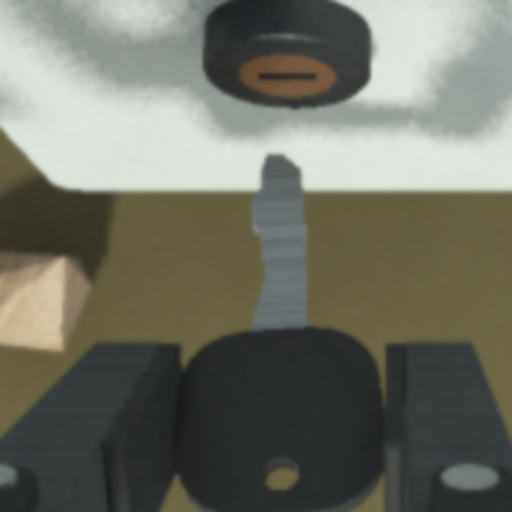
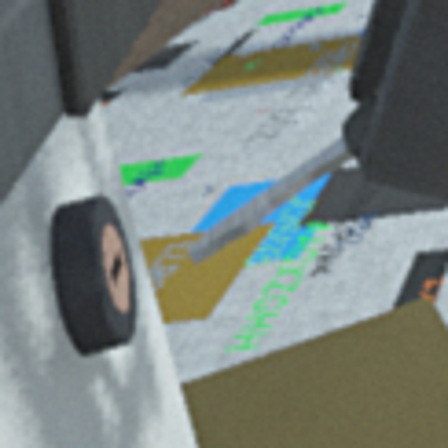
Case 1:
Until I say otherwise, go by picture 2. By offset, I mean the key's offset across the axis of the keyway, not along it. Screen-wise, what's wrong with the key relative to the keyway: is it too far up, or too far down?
It's too far down on the screen.

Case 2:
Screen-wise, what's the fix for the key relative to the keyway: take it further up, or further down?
Take it further up on the screen.

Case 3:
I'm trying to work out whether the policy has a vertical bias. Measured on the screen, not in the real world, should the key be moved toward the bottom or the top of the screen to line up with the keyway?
Top

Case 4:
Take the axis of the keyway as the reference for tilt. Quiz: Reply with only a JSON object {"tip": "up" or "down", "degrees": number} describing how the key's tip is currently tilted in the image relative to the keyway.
{"tip": "down", "degrees": 21}

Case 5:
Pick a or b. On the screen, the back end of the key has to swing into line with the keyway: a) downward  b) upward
a

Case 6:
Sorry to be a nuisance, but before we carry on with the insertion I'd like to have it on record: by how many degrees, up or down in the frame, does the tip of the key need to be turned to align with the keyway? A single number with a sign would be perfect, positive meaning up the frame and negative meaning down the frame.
+21°

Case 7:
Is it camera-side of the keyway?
Yes.

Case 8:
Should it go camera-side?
No.
